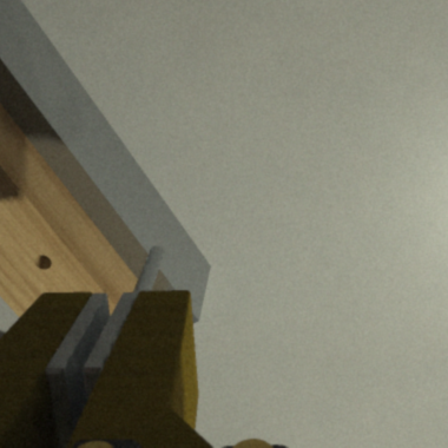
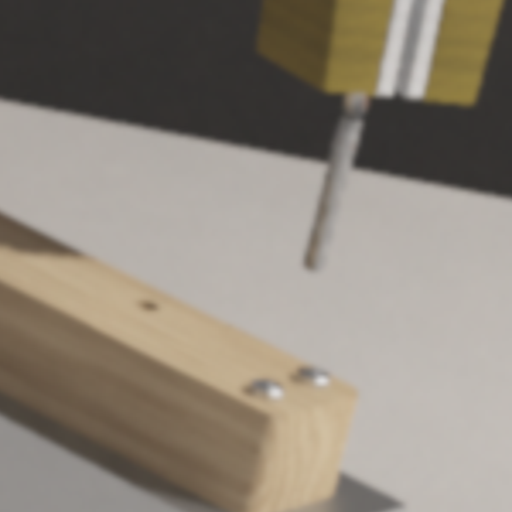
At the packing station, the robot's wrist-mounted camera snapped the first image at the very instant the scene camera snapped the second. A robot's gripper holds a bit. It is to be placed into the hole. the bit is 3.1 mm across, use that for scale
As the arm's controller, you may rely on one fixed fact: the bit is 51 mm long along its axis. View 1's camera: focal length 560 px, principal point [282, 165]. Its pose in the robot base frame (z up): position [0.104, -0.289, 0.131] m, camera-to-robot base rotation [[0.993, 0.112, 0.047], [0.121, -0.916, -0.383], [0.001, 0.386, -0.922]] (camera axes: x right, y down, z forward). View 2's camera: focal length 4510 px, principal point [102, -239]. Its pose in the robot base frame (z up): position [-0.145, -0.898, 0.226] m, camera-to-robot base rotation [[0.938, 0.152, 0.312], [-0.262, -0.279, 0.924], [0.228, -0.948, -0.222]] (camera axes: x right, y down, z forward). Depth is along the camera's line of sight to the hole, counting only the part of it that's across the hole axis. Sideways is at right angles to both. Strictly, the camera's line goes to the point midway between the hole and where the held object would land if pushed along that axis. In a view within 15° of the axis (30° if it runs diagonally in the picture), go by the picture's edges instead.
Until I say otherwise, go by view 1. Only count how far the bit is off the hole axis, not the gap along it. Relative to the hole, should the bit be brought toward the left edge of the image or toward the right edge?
It should be brought toward the left edge.
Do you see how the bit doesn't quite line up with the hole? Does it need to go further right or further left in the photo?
It needs to go further left.
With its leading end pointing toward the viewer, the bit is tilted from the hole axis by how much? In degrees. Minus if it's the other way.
0
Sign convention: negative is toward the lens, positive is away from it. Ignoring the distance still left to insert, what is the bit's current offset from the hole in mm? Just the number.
-18.9
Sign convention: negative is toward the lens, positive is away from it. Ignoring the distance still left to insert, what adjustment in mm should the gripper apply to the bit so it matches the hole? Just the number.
18.9
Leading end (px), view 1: [157, 251]
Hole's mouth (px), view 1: [43, 262]
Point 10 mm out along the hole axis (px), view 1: [23, 289]
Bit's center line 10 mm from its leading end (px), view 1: [147, 278]
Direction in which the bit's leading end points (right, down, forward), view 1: [0.00, -0.39, 0.92]
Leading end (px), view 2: [312, 269]
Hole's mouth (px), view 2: [145, 305]
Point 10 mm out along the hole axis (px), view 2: [163, 236]
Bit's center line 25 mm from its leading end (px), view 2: [356, 99]
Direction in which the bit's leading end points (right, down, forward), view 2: [-0.23, 0.95, 0.22]
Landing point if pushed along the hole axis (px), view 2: [304, 301]
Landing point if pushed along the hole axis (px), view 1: [162, 239]
